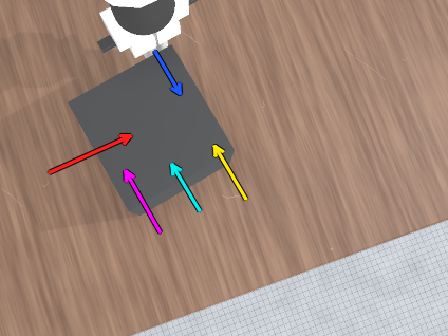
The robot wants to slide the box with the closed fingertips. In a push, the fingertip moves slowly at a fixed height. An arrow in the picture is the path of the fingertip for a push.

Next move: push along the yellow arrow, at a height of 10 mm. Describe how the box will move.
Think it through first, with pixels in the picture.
The push goes from [245, 198] to [214, 146].
In the picture, it goes mostly up.
The center of mass is at [154, 135]. Projected to the push's height, it's at [157, 141].
The push's line passes right of the center of mass.
Pushing up, right of the center of mass, turns it counterclockwise.
Answer: It slides, and turns counterclockwise by about 15° (seen from above).
